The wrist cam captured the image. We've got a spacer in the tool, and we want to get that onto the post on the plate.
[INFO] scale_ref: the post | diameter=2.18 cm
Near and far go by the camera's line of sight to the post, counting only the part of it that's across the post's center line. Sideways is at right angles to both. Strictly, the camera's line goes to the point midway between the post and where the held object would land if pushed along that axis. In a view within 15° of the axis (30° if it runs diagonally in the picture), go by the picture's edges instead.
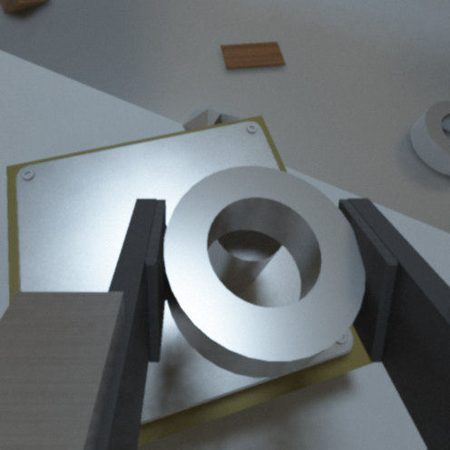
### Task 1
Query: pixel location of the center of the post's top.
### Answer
(249, 222)
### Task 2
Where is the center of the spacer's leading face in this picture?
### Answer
(250, 276)
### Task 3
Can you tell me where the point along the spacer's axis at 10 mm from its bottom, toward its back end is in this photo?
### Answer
(258, 259)
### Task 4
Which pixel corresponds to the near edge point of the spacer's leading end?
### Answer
(204, 358)
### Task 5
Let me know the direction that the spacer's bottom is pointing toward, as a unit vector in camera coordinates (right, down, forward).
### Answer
[-0.07, 0.66, 0.75]
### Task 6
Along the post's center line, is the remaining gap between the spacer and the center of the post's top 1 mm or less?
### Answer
no
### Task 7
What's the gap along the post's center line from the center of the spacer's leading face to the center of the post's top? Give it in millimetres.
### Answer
11 mm
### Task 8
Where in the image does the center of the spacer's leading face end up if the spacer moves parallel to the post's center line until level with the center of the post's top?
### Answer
(243, 286)
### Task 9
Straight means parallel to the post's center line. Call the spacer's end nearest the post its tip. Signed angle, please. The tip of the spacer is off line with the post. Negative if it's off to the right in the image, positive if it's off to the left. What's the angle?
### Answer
-4°
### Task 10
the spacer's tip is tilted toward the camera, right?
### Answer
yes
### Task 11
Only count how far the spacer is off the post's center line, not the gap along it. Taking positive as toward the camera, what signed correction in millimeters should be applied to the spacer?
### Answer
-16 mm
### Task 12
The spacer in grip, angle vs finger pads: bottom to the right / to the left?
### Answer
left
